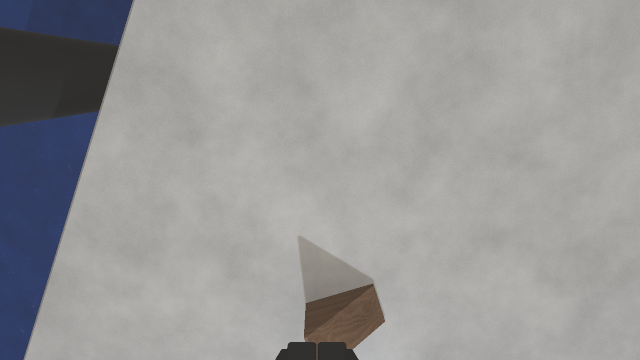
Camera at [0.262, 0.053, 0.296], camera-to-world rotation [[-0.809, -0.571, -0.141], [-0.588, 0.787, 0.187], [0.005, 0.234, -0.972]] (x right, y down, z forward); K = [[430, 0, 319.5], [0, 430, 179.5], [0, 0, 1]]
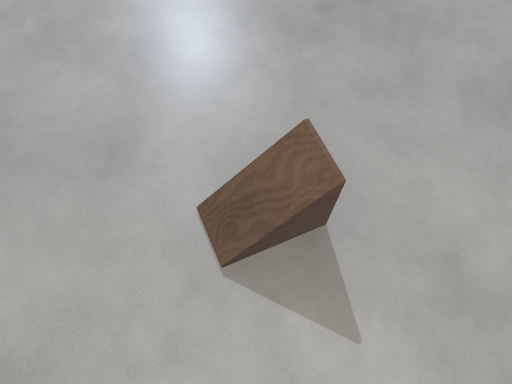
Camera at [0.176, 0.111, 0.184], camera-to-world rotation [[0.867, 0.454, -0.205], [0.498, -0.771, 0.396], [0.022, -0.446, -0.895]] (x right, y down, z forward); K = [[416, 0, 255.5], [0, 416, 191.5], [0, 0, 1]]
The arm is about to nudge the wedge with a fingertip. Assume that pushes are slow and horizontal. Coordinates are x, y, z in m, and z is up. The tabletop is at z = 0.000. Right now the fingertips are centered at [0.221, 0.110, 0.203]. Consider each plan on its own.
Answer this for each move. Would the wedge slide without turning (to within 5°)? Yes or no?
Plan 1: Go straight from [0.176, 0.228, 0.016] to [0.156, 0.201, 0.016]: Yes
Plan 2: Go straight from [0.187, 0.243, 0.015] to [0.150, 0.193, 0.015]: Yes
